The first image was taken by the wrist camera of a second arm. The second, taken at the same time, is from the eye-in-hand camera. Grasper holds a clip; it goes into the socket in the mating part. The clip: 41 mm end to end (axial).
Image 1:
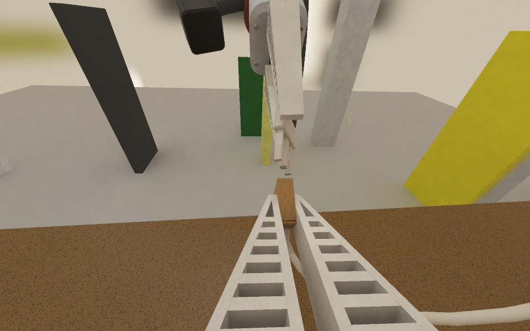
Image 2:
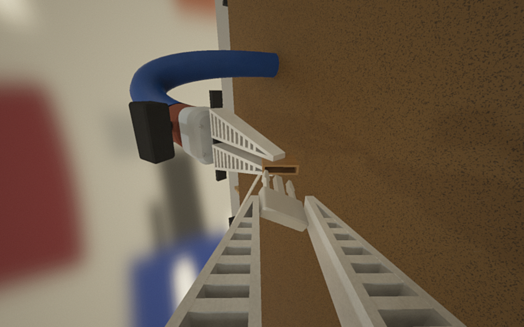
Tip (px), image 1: [283, 167]
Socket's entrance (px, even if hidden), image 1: [282, 187]
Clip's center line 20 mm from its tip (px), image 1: [284, 142]
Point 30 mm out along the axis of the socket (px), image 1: [279, 147]
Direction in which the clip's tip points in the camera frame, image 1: [-0.10, 0.88, -0.47]
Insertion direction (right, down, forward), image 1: [0.01, 0.88, -0.47]
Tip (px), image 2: [277, 177]
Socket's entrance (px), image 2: [280, 169]
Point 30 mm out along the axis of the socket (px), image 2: [286, 189]
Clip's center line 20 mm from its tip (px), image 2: [280, 195]
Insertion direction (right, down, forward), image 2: [-0.03, -0.38, 0.92]
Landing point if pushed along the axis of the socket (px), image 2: [275, 170]
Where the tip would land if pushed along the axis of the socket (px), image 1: [284, 185]
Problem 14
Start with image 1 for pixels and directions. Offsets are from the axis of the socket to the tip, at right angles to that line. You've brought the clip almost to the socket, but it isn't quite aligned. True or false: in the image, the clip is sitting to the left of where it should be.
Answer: False
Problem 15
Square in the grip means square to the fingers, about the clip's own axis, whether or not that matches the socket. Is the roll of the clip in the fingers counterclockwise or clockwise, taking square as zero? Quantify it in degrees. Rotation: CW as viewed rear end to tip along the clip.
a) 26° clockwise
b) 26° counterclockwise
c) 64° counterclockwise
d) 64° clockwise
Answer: a
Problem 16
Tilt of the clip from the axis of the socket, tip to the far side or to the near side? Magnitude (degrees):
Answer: Near side, 1°
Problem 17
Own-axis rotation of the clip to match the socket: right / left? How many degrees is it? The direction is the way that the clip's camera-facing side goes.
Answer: Right, 26°
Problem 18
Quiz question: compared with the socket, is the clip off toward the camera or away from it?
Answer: Toward it
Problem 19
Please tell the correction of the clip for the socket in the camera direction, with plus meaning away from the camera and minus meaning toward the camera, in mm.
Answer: +3.8 mm
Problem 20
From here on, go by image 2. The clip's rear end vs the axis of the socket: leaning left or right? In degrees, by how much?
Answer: Left, 2°
